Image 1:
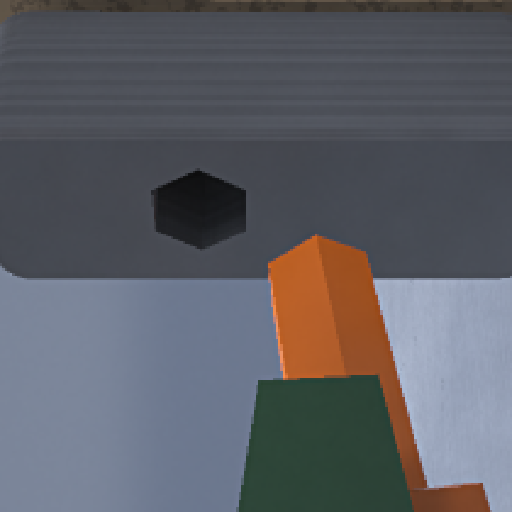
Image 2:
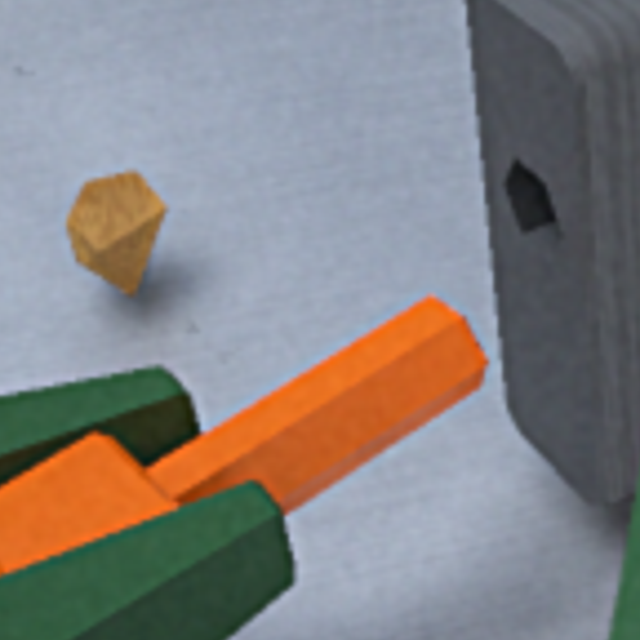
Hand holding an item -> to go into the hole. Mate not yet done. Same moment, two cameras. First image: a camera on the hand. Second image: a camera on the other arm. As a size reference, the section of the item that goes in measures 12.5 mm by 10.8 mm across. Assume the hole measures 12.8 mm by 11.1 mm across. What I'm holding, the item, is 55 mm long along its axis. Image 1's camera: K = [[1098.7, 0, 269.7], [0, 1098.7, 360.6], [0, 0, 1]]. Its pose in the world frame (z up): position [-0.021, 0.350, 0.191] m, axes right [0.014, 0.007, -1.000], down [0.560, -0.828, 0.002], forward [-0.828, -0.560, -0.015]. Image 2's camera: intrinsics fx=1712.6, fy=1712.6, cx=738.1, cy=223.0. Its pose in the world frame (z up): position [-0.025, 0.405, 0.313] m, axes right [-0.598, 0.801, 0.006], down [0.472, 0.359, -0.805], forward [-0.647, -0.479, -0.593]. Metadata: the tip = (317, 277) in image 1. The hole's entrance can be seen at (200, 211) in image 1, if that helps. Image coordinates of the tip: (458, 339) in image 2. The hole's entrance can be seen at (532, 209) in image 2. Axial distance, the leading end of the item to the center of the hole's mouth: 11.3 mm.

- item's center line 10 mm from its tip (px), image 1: (330, 336)
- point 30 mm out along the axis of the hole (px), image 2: (291, 308)
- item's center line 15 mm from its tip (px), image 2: (351, 408)
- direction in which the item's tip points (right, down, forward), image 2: [0.72, -0.48, 0.51]
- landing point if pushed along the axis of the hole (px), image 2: (541, 302)
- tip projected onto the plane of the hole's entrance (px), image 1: (314, 208)

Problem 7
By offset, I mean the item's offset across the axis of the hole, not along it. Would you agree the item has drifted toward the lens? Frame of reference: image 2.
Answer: No

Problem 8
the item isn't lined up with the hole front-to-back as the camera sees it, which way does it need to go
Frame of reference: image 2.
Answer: forward, toward the camera

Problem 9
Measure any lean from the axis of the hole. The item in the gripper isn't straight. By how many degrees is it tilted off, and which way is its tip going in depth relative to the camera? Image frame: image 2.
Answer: 1.8°, tip away from the camera

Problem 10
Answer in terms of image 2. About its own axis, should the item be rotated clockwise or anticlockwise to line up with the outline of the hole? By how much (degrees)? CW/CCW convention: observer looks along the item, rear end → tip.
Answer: 4.2° clockwise

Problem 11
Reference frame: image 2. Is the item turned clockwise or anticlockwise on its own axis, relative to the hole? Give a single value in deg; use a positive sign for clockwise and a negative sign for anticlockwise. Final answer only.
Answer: -4.2

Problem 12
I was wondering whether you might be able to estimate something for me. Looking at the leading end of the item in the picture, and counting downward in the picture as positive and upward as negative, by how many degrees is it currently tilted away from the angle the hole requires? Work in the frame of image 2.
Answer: -8.1°

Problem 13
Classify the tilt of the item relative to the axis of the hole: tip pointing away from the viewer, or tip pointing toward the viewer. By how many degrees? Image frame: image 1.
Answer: 6.6° away
